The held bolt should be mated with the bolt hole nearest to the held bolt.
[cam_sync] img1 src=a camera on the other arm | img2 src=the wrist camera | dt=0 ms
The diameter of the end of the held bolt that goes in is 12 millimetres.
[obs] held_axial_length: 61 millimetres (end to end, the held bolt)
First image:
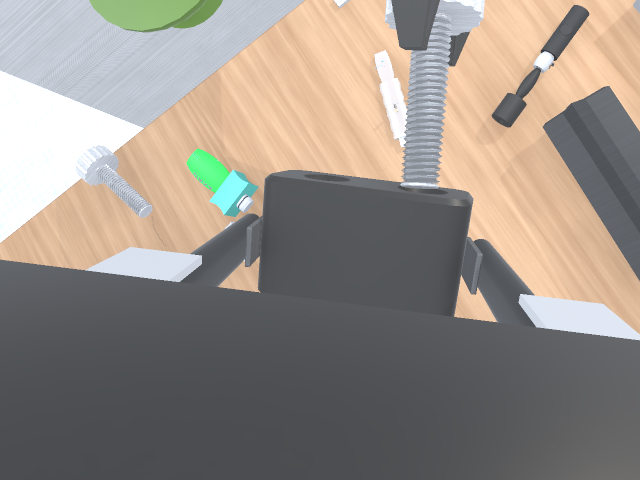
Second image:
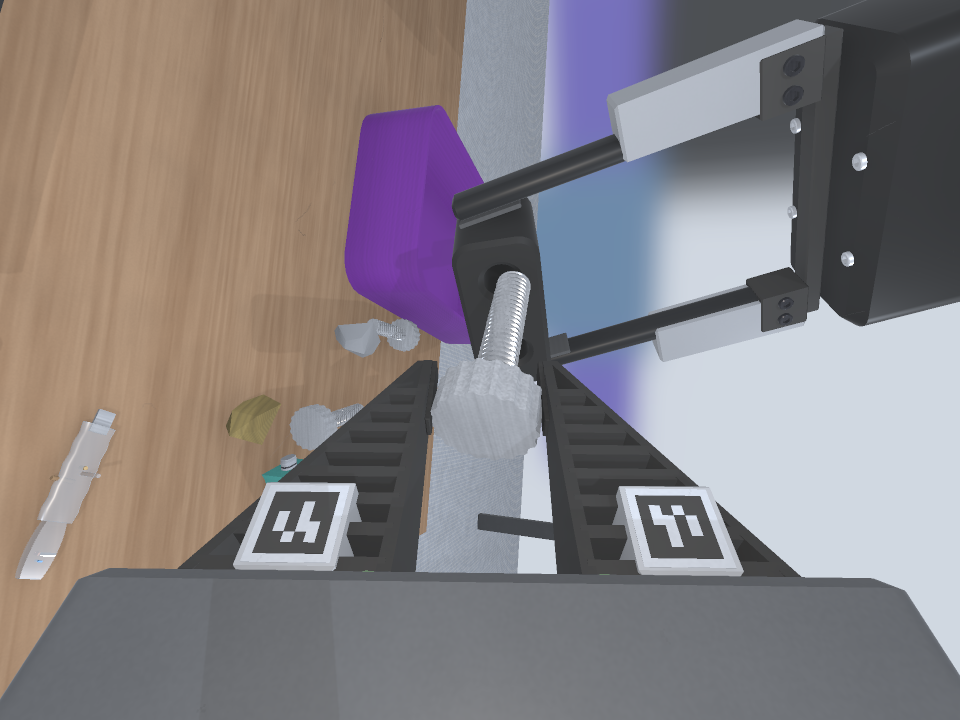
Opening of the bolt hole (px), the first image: (422, 189)
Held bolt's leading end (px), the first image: (419, 187)
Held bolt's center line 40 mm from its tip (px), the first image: (430, 53)
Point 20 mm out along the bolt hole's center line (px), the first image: (431, 124)
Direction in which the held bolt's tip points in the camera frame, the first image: [-0.07, 1.00, 0.05]
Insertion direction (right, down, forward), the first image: [-0.09, 0.97, 0.23]
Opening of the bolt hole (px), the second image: (501, 282)
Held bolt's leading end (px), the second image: (513, 284)
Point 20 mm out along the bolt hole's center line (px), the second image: (502, 316)
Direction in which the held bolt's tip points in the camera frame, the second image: [0.17, -0.71, 0.68]
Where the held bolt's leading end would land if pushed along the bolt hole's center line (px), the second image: (513, 282)
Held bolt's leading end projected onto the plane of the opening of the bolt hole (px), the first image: (418, 191)

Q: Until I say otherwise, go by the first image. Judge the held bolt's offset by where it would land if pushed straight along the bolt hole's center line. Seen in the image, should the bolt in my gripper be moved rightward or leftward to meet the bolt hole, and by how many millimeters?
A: Rightward, 1.0 mm

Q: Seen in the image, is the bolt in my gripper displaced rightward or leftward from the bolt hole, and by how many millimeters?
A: Leftward, 1.0 mm

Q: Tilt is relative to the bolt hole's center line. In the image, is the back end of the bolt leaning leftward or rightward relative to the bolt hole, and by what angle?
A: Leftward, 3.2°

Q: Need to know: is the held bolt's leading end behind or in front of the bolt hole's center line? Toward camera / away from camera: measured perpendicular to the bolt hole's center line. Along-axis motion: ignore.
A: In front

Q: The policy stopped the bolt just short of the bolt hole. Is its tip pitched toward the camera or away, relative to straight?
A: Its tip is pitched toward the camera.

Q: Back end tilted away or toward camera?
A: away

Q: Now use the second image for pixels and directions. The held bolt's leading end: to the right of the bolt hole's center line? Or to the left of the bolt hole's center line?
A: Right
